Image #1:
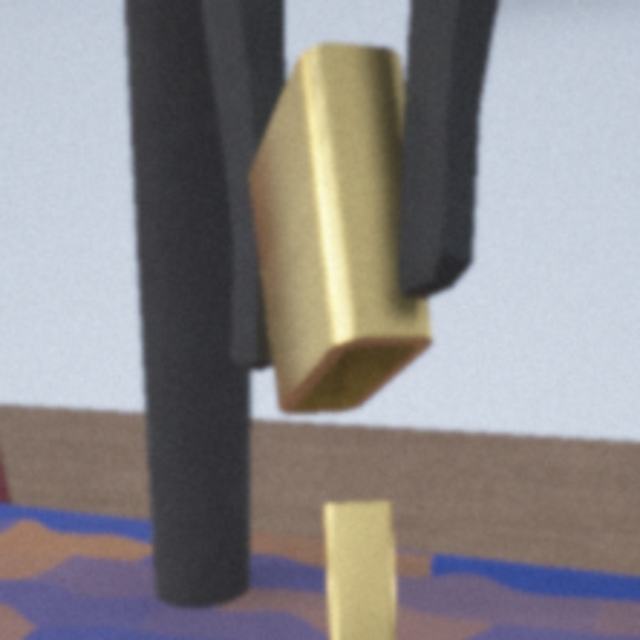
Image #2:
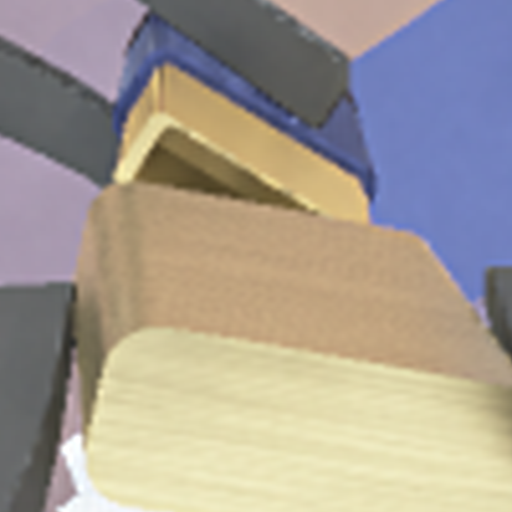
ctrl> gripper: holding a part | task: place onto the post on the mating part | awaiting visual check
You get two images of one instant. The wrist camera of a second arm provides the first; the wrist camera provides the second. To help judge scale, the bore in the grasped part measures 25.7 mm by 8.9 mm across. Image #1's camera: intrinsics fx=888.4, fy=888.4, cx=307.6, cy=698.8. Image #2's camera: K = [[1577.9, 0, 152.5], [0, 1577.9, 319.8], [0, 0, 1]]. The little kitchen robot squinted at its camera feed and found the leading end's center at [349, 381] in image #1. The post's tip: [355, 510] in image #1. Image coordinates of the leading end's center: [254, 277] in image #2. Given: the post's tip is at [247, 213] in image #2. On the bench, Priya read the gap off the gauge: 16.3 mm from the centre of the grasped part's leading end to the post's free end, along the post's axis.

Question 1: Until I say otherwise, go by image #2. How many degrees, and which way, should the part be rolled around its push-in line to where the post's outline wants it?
19° clockwise.
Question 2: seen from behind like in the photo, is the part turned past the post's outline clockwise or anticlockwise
anticlockwise
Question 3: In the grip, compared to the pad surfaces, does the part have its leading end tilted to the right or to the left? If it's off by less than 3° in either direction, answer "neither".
Left
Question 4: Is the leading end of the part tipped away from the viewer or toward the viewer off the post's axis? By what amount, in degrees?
Away, 1°
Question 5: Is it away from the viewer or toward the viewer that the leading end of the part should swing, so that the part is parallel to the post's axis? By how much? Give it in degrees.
Toward, 1°
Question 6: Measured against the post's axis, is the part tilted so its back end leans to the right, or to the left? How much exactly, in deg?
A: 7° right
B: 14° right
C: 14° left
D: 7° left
A
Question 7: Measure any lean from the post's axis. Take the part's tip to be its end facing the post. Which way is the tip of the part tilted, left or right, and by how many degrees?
Left, 7 degrees
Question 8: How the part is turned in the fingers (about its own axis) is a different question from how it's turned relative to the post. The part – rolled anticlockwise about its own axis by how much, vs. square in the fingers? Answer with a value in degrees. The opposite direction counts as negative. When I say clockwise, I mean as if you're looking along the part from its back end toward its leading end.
-15
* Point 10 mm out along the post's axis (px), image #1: [352, 431]
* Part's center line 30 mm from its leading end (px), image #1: [321, 143]
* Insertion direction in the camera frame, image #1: [0.05, 0.99, 0.14]
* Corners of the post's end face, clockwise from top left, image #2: [156, 108], [383, 246], [334, 314], [110, 180]
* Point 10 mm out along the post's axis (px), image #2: [249, 251]
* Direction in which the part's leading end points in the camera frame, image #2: [-0.07, -0.36, 0.93]
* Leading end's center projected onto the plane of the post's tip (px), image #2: [251, 214]
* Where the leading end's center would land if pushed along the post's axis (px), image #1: [354, 510]
